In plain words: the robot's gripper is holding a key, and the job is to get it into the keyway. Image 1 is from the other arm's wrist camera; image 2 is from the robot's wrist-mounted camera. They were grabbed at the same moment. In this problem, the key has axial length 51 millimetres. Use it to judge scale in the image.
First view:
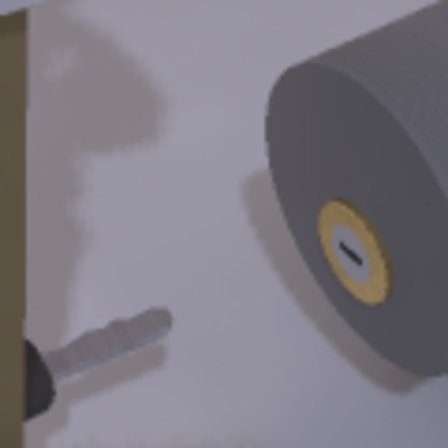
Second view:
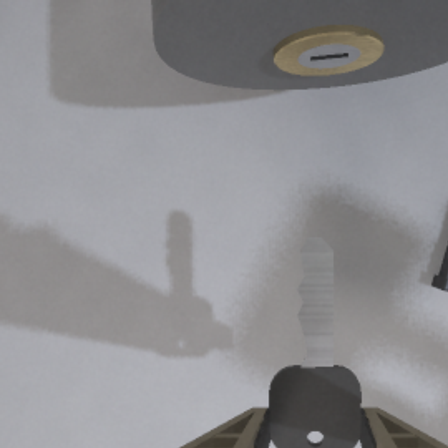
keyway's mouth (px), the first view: (351, 254)
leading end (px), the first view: (170, 315)
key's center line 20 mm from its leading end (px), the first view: (86, 349)
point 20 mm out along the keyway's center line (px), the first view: (279, 291)
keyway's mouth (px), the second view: (329, 56)
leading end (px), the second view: (314, 237)
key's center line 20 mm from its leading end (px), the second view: (314, 325)
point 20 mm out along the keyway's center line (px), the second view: (340, 134)
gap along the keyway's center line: 43.2 mm
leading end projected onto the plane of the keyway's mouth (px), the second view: (292, 61)
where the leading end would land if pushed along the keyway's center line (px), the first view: (328, 234)
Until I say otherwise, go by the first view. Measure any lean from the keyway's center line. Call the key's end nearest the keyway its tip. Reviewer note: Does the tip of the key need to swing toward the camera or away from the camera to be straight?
The tip needs to swing 4° away from the camera.
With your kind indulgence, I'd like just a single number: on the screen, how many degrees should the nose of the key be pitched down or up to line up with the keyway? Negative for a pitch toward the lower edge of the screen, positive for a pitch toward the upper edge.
+5°
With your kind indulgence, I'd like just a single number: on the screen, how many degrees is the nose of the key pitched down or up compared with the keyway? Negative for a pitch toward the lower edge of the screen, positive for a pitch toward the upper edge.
-5°
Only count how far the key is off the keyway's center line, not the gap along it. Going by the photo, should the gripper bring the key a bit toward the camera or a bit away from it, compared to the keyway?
A bit toward the camera, 5.8 mm.
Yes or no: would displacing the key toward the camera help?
Yes
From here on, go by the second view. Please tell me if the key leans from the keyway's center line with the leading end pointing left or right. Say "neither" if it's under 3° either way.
right
